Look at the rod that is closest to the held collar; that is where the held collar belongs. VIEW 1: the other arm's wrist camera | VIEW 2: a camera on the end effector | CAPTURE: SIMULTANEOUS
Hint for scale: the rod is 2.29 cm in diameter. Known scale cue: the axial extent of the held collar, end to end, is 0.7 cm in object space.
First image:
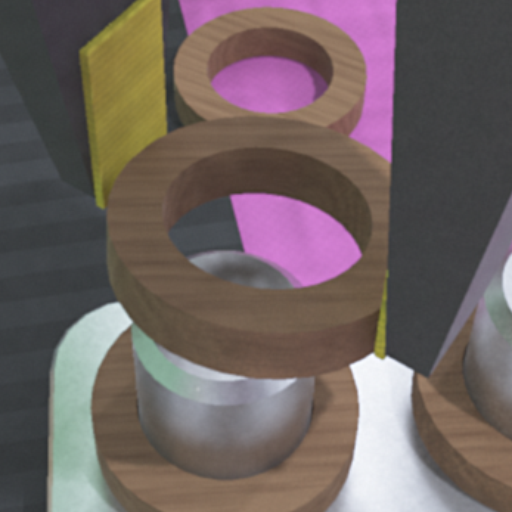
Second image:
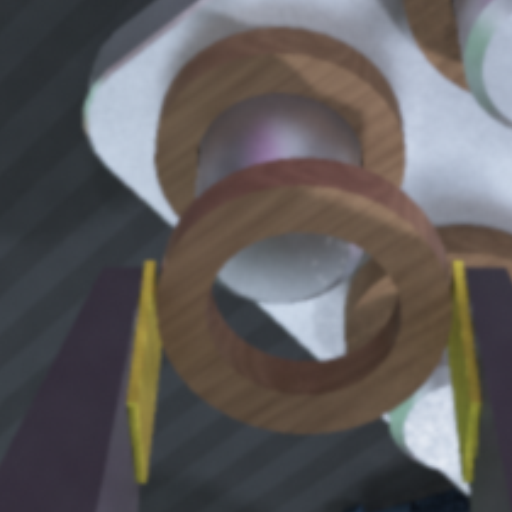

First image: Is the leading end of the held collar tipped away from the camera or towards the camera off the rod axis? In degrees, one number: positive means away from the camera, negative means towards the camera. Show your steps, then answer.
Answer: If it were straight, the held collar would be seen about 39° from end-on
It's seen about 46° from end-on
Its back end leans 46 - 39 = 7° away from the camera, so its leading end points towards the camera
=> -7
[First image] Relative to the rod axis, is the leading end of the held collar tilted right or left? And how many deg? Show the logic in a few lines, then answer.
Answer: Leading end at [262, 260]
10 mm back along its center line: [269, 195]
If it were straight, that would be at [264, 203]
The difference has a component of 4.7 px right
At about 9.19 px/mm, that's 4.7 / 9.19 = 0.5 mm
Its back end leans asin(0.5 / 10) = 3° that way, so its leading end points left
=> 3° left
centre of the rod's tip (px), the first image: [225, 313]
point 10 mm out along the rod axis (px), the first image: [225, 262]
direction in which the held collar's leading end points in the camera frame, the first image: [-0.03, 0.79, 0.62]
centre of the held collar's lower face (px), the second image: [305, 284]
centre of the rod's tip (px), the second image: [278, 247]
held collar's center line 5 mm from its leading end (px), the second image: [304, 306]
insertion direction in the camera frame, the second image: [0.00, -0.66, 0.75]
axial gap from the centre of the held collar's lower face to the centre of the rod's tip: 10.3 mm
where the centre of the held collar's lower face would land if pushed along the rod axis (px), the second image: [305, 233]
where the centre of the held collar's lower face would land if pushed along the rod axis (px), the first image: [260, 314]
